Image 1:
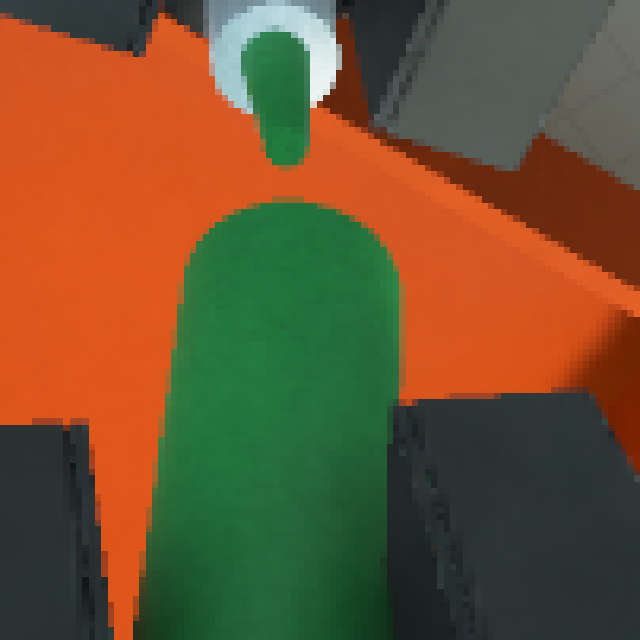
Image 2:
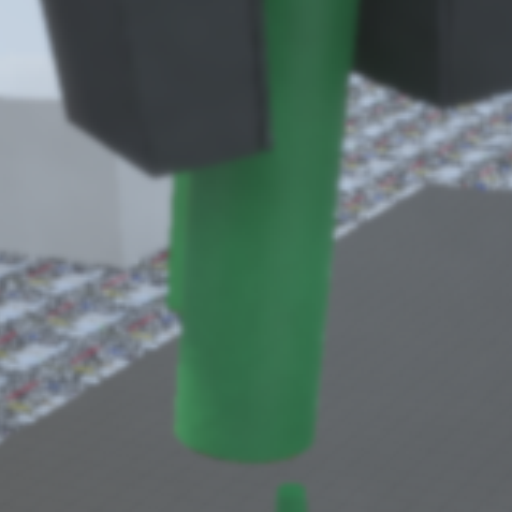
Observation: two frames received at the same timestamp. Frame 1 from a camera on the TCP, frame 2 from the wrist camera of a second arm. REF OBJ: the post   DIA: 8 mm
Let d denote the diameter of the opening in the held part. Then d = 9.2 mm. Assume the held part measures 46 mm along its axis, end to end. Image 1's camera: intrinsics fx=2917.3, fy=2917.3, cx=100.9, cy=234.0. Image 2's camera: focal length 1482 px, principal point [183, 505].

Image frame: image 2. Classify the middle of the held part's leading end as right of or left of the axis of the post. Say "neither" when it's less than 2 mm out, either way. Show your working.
Leading end at [244, 435], post at [291, 489]
Gap along the axis ≈ 1.3 mm
Pushed straight on, it lands at [244, 449]
Its miss has a component of 46.0 px left
Scale that way ≈ 11.9 px/mm
Offset = 46.0 / 11.9 = 3.9 mm
=> left
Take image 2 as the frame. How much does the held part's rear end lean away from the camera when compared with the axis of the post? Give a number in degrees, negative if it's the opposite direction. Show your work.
If it were straight, the held part would be seen about 63° from end-on
It's seen about 67° from end-on
Its rear end leans 67 - 63 = 4° farther from the camera, so its leading end points closer to the camera
=> 4
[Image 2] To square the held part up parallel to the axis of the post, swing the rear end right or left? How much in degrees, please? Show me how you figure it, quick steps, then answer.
Leading end at [244, 435]
30 mm back along its center line: [271, 78]
If it were straight, that would be at [235, 82]
The difference has a component of 35.8 px right
At about 13.08 px/mm, that's 35.8 / 13.08 = 2.7 mm
Its rear end leans asin(2.7 / 30) = 5° that way, so its leading end points left
=> left, 5°
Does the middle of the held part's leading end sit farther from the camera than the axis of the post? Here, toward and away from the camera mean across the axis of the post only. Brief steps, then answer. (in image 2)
Image 2: leading end at [244, 435], post at [291, 489]
Image 1: leading end at [291, 292], post at [286, 147]
Let g be the gap along the axis, d the offset away from image 2's camera, and s the offset to the right in image 2
s ≈ -3.9 mm
In image 2 it looks 4.7 mm out along the axis: 0.88 g + 0.48 d + 0.01 s = 4.7
In image 1 it looks -0.8 mm across the axis (right is positive): -0.55 d - 0.84 s = -0.8
Solving: g = 1.3 mm, d = 7.4 mm
=> yes
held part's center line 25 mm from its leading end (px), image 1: [269, 572]
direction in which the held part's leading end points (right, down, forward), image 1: [0.10, -0.51, 0.85]
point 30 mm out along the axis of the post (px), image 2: [288, 124]
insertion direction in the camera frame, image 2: [0.04, 0.87, 0.49]
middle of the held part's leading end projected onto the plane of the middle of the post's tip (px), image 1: [290, 279]
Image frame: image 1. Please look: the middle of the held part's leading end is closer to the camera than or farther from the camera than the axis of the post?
farther
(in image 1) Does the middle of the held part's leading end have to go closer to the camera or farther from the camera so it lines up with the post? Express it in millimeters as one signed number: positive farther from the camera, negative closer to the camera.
-8.3
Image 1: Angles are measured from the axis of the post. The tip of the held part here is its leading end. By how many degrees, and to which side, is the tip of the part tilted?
6° to the right
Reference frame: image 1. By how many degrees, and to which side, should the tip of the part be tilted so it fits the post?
6° to the left
